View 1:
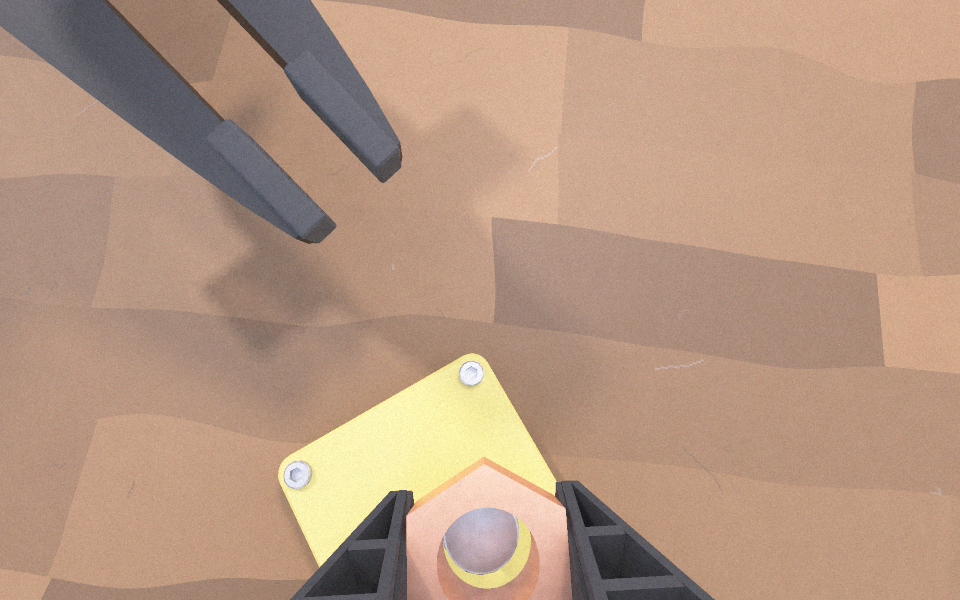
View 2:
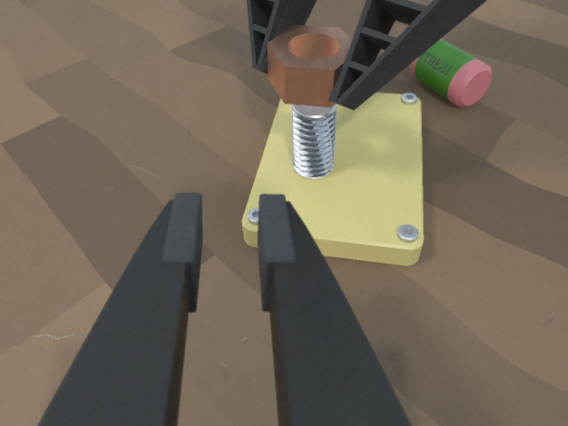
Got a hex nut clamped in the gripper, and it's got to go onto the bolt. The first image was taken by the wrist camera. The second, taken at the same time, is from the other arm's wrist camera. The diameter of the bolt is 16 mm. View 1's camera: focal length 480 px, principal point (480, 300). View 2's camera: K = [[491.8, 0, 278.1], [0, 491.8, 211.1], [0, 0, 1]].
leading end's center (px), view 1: (487, 539)
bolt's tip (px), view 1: (481, 532)
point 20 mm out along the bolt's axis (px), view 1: (486, 563)
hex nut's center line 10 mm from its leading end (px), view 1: (487, 555)
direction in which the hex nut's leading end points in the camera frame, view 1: [0.00, 0.22, 0.97]
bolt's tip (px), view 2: (314, 103)
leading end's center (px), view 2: (311, 83)
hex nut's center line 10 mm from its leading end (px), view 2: (313, 56)
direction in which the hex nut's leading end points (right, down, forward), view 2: [0.01, 0.67, 0.74]
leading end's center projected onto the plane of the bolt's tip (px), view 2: (311, 103)
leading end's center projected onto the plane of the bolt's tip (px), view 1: (484, 529)
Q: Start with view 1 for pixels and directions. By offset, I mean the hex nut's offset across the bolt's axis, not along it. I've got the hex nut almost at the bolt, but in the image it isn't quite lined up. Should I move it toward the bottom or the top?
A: bottom
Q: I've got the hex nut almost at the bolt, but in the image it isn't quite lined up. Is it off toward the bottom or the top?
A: top
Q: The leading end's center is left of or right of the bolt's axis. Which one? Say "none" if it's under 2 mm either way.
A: none
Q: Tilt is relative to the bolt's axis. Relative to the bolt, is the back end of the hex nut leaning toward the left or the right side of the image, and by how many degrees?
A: Toward the left side, 2 degrees
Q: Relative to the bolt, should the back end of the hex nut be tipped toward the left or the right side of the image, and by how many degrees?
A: Toward the right side, 2 degrees
